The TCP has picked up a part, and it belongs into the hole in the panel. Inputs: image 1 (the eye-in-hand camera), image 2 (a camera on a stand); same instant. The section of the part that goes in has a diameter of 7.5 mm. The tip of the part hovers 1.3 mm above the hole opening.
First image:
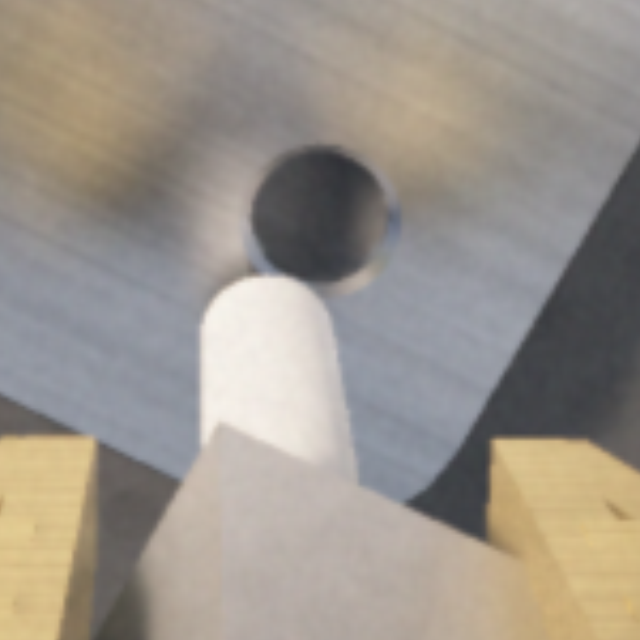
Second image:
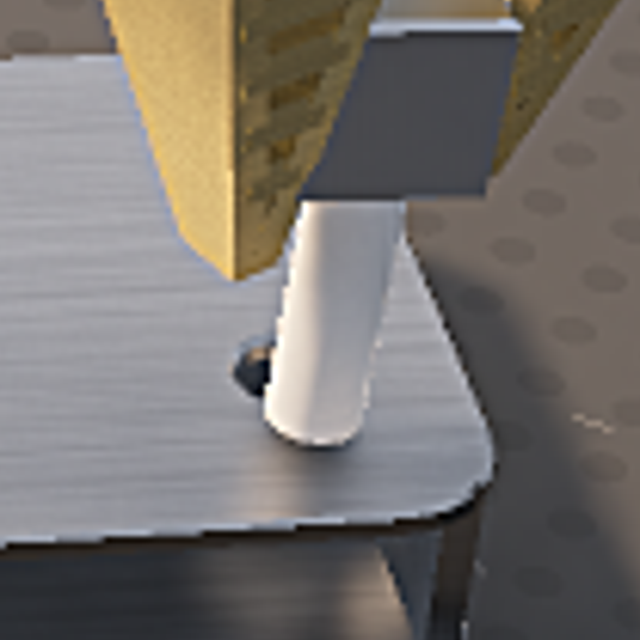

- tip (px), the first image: [267, 337]
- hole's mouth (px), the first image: [320, 221]
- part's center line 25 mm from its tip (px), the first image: [290, 606]
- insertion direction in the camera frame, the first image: [0.00, -0.18, 0.98]
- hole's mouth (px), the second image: [286, 368]
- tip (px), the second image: [313, 412]
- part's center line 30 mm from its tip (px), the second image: [373, 105]
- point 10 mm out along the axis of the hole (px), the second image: [301, 268]
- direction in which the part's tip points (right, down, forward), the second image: [-0.08, 0.80, 0.60]
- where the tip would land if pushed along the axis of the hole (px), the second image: [311, 425]
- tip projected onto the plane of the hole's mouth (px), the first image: [266, 327]
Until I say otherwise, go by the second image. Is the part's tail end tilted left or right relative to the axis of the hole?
right
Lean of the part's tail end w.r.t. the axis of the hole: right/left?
right
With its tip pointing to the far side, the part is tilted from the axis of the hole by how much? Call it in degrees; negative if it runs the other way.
1
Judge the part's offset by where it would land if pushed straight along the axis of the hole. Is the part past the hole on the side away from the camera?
No
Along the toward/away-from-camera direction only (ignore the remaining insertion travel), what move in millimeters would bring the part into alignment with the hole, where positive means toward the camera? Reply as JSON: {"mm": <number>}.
{"mm": -7}
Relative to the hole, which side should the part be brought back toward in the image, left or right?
Left
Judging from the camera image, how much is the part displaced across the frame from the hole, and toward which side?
3 mm toward the right
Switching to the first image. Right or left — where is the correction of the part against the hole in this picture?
Right
